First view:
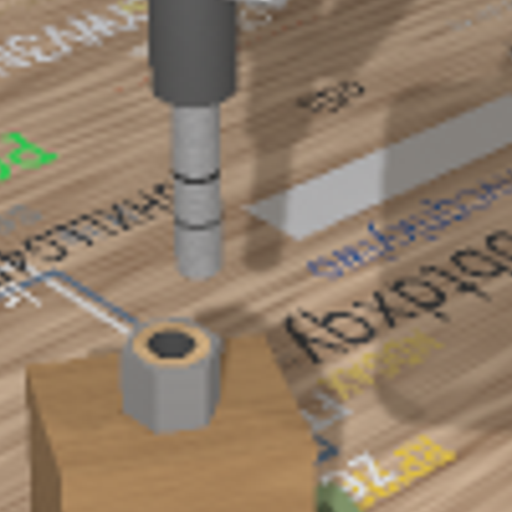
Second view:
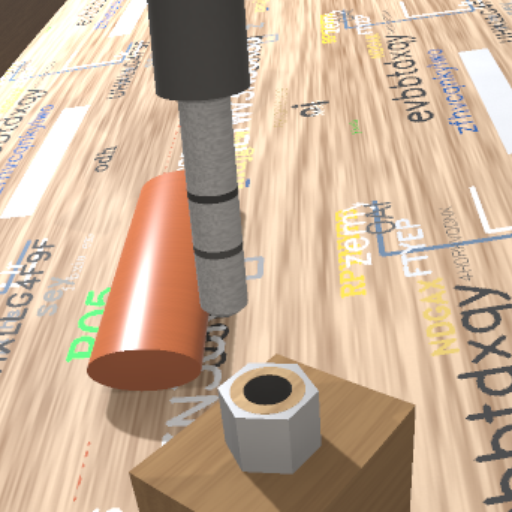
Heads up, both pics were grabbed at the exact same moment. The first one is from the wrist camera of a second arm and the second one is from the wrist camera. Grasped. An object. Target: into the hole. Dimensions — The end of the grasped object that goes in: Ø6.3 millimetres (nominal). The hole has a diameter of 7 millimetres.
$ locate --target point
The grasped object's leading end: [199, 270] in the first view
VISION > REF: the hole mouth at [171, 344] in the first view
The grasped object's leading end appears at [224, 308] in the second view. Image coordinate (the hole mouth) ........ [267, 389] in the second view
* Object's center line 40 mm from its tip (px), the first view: [192, 18]
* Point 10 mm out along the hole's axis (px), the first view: [171, 287]
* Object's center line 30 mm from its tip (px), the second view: [203, 88]
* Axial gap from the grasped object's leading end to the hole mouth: 14.7 mm
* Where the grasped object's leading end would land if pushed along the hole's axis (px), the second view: [235, 392]
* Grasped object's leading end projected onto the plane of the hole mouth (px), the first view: [198, 355]

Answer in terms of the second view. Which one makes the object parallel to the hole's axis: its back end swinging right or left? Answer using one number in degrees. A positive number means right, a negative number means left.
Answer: 0

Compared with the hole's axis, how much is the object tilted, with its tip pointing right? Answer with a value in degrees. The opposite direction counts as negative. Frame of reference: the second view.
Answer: 0

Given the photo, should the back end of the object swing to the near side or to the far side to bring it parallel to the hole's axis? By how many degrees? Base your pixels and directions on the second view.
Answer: Near side, 2°

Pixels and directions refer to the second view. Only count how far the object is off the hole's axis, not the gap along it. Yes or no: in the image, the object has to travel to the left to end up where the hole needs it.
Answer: No

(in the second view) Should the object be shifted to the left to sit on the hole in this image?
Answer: No

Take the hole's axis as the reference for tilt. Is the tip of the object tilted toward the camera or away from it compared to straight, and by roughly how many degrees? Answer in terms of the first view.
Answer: Away from the camera, 2°

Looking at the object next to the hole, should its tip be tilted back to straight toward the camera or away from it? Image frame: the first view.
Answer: Its tip should be tilted back toward the camera.

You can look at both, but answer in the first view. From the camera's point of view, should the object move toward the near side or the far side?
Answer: Toward the far side.

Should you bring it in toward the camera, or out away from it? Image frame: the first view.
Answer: Out away from it

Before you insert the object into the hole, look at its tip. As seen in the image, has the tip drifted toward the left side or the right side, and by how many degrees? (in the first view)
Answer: The right side, 2 degrees
